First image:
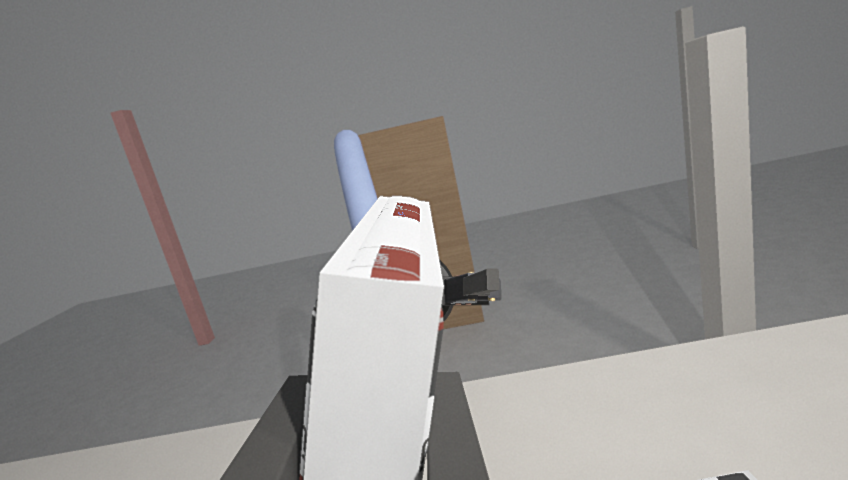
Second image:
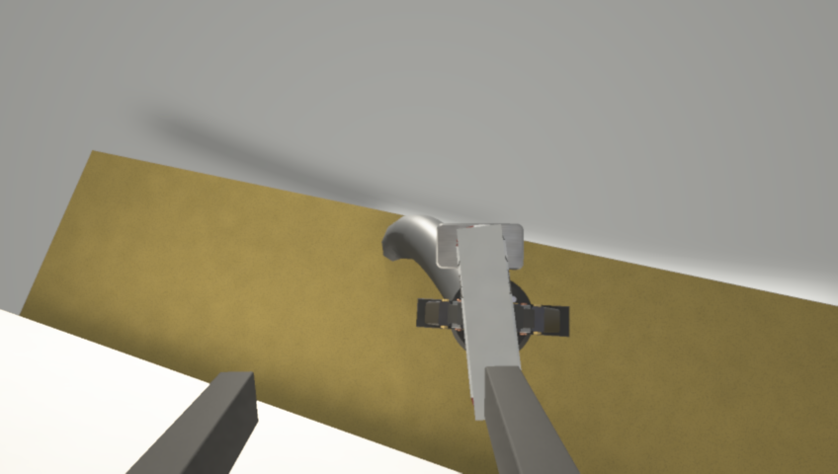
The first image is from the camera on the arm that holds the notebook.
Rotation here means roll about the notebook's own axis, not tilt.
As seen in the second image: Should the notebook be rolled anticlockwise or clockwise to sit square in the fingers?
clockwise

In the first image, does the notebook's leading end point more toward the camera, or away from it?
away
